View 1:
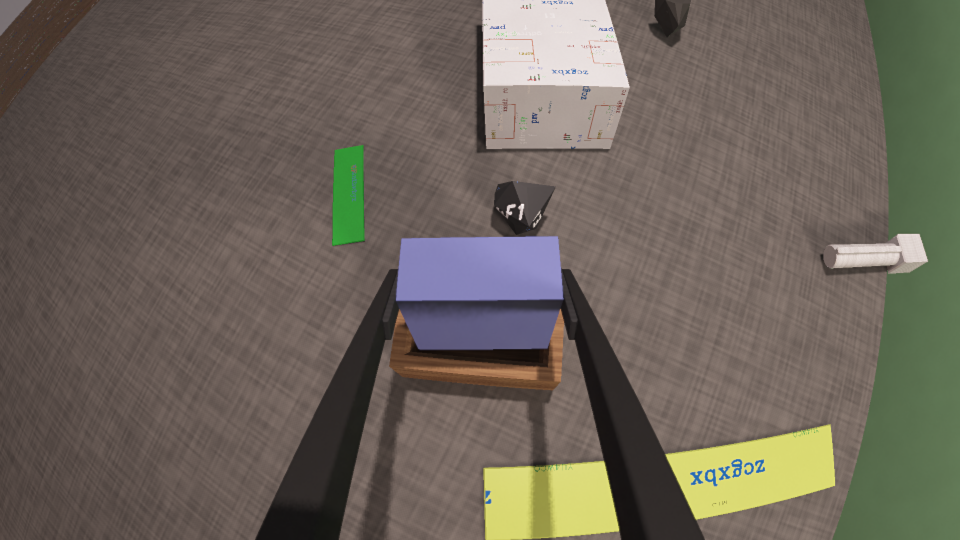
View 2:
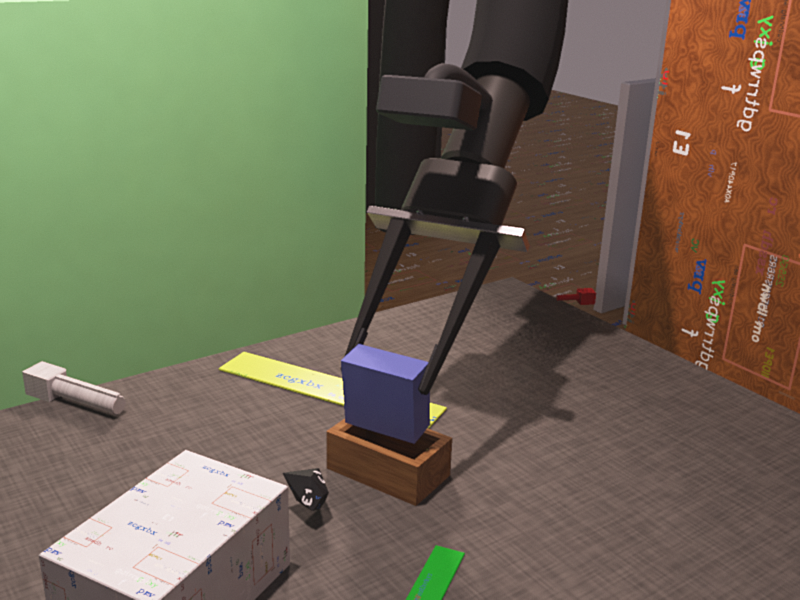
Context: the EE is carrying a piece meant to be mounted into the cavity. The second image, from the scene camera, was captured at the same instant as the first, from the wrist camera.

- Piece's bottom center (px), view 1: (482, 323)
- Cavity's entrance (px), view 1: (478, 325)
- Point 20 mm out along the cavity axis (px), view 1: (476, 311)
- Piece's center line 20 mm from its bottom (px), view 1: (481, 303)
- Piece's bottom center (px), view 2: (387, 423)
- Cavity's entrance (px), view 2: (389, 434)
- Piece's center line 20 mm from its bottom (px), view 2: (386, 398)
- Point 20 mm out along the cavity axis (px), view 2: (389, 407)
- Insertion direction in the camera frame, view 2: [-0.03, 0.92, 0.40]
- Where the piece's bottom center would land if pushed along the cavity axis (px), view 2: (387, 433)
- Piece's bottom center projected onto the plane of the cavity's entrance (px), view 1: (483, 327)
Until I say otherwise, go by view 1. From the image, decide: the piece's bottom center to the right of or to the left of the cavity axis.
Right
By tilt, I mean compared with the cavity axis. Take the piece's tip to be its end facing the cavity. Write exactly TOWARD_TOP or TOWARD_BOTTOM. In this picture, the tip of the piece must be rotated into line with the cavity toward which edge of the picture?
TOWARD_TOP
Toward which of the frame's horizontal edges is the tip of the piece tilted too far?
Toward the bottom edge
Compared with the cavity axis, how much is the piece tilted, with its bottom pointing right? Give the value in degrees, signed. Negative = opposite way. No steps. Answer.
0
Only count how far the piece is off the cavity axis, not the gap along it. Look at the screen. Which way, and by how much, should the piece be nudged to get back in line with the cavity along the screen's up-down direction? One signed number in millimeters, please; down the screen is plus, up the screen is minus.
-0.9 mm
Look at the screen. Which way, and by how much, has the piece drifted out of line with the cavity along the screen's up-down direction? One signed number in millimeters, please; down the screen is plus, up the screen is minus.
+0.9 mm
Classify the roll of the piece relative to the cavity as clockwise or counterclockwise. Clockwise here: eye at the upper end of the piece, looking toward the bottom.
Counterclockwise
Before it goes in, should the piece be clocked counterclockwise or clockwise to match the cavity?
clockwise
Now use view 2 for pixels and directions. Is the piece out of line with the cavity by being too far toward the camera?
No
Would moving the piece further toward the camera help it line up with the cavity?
Yes
